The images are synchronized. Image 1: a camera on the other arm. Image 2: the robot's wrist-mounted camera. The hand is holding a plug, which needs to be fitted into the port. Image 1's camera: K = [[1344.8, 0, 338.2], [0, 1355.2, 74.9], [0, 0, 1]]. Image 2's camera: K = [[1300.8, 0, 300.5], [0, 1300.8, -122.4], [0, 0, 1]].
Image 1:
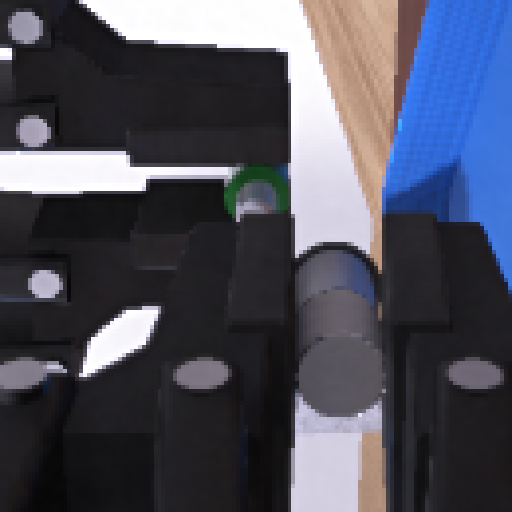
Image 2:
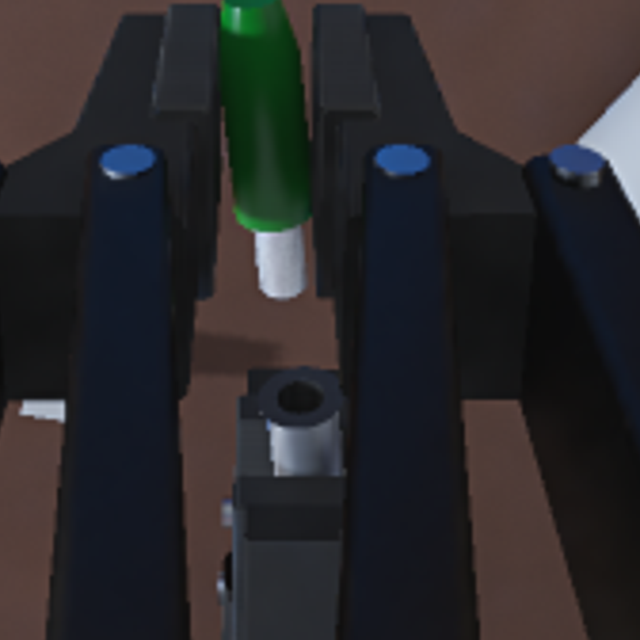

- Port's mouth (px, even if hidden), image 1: (333, 287)
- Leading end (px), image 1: (255, 221)
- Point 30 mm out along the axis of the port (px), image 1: (326, 207)
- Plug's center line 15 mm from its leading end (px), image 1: (258, 188)
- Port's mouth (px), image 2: (301, 397)
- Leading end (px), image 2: (284, 288)
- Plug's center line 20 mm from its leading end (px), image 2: (267, 139)
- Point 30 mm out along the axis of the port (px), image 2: (279, 200)
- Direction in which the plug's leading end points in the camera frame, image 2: [0.09, 0.94, 0.34]
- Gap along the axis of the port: 24.4 mm
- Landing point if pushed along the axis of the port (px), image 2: (303, 453)
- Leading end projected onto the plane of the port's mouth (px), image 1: (250, 288)
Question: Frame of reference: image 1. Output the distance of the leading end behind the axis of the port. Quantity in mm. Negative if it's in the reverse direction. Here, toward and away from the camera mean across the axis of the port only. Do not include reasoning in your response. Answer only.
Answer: 0.0
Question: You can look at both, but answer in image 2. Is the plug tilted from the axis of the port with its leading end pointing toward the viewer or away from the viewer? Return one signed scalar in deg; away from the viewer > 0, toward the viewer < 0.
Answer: 0
